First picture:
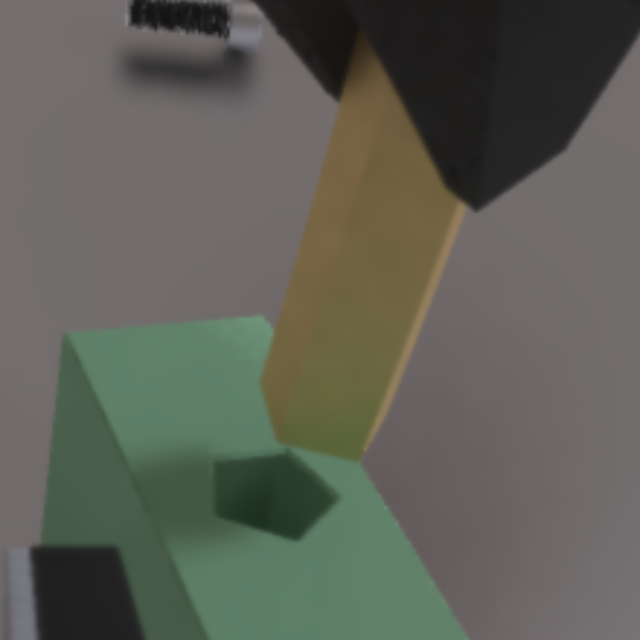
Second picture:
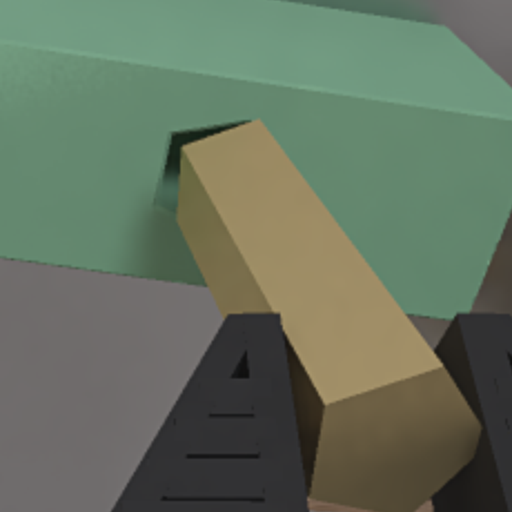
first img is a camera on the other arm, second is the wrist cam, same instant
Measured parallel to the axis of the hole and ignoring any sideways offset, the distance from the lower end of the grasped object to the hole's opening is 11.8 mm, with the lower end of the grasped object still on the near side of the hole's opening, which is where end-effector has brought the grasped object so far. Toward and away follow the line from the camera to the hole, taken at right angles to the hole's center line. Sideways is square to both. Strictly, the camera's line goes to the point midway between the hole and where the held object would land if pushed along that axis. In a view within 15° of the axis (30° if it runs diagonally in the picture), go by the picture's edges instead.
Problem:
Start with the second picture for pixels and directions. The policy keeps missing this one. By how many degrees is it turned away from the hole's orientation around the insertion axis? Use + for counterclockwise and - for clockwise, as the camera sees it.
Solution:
9°
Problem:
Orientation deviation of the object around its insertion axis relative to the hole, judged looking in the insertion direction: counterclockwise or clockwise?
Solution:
counterclockwise
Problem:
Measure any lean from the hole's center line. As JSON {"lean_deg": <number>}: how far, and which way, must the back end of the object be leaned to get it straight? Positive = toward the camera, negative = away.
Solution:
{"lean_deg": 4}
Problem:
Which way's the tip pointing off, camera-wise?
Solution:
Toward the camera.
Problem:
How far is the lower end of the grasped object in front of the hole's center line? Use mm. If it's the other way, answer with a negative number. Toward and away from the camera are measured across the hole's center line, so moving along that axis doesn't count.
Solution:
+3.8
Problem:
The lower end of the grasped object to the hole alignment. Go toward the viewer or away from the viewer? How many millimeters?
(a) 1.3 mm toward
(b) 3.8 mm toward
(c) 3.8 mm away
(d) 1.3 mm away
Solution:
c
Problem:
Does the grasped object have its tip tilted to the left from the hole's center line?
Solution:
yes
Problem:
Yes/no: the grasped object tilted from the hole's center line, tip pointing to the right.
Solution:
no
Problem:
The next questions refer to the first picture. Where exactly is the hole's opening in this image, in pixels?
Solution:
(270, 490)
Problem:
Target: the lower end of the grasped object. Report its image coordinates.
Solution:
(321, 412)
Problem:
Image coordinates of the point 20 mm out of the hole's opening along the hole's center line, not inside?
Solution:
(302, 360)
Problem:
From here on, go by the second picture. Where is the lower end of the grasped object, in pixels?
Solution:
(232, 181)
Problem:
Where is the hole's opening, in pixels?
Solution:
(214, 178)
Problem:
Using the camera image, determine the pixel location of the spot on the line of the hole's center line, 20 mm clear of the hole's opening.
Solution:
(232, 240)
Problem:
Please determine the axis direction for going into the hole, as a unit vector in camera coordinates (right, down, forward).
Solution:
[0.02, -0.56, 0.83]
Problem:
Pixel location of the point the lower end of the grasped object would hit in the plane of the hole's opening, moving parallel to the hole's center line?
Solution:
(221, 148)
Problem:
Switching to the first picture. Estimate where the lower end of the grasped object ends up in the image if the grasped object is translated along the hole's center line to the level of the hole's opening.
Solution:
(301, 486)
